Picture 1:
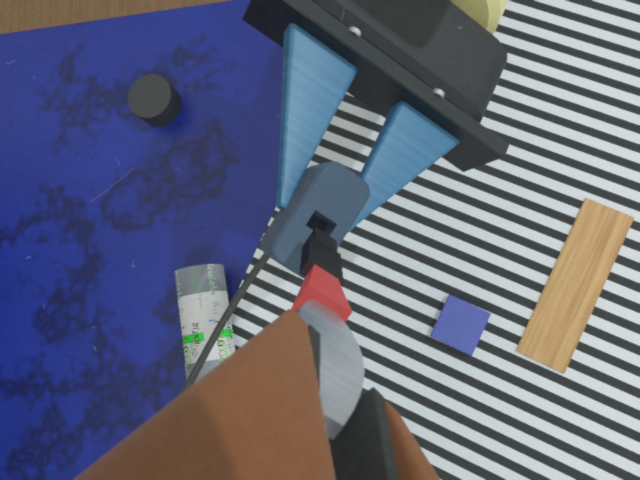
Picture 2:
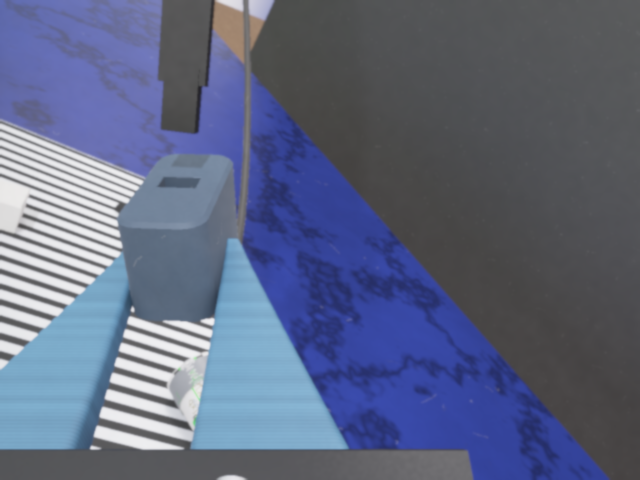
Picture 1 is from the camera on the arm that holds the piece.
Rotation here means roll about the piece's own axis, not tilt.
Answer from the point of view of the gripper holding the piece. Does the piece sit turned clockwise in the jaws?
No
